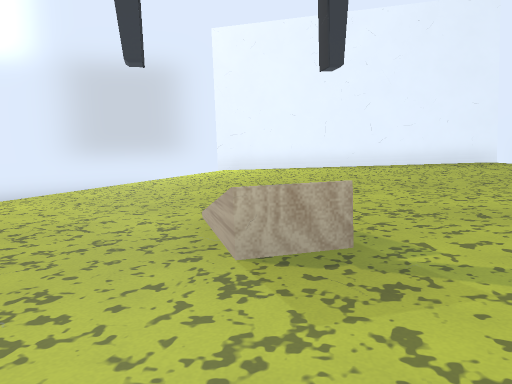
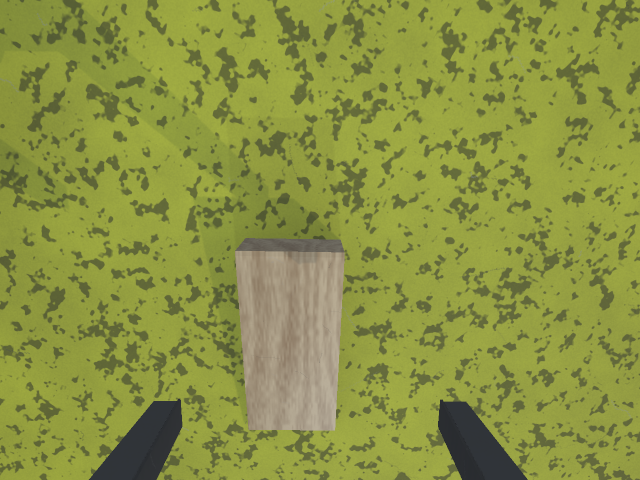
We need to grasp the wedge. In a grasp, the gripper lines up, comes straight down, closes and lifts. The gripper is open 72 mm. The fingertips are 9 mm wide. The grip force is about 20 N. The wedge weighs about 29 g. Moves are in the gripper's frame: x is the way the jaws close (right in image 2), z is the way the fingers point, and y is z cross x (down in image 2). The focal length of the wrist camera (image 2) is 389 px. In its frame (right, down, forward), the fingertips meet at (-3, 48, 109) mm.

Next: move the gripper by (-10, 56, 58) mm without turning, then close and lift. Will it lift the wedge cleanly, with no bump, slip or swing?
No

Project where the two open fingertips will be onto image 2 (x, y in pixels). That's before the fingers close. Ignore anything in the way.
(208, 438) and (367, 438)

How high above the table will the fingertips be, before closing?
9 mm
